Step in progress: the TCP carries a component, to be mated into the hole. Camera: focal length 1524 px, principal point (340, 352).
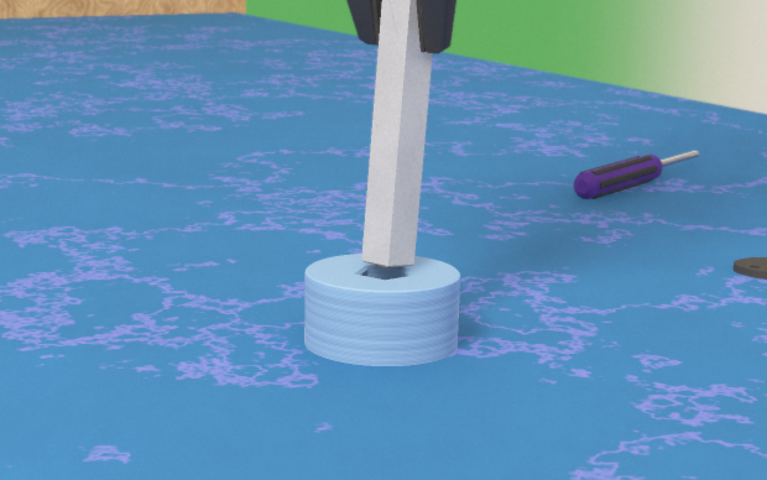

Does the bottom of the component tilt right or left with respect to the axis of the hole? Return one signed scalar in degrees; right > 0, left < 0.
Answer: -3
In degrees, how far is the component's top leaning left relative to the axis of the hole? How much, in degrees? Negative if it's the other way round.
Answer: -3
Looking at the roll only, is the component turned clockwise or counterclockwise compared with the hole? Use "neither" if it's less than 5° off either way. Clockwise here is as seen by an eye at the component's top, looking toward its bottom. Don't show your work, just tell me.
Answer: neither
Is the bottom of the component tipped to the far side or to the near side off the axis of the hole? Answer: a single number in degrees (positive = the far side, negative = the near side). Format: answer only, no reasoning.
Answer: -3
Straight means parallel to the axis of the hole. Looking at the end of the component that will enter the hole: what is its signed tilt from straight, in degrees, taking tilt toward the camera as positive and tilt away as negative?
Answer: 3°
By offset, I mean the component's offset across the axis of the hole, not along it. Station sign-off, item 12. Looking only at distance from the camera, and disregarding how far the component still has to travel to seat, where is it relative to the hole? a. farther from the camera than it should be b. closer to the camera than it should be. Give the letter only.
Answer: a
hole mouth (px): (384, 272)
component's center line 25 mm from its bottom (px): (394, 182)
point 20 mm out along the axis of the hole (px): (386, 207)
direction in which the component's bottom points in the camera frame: [-0.07, 0.97, 0.25]
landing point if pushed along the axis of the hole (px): (387, 268)
